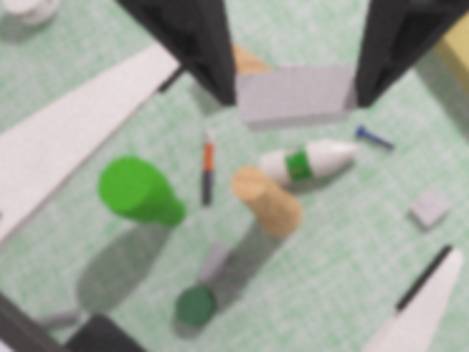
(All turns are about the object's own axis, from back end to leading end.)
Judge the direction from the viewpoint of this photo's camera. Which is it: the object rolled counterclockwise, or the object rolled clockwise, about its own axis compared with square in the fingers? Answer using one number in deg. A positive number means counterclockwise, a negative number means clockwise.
7
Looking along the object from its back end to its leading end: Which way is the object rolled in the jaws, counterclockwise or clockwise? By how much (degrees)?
7° counterclockwise
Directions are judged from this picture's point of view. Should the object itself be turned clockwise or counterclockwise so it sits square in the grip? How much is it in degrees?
7° clockwise
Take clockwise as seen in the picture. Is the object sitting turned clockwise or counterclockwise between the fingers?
counterclockwise
